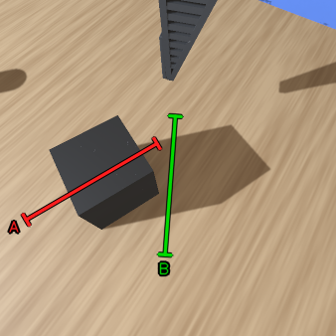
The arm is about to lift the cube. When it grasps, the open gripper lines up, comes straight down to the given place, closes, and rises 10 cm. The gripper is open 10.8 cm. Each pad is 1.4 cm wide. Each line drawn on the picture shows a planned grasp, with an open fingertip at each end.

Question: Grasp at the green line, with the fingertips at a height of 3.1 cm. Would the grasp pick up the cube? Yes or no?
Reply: No
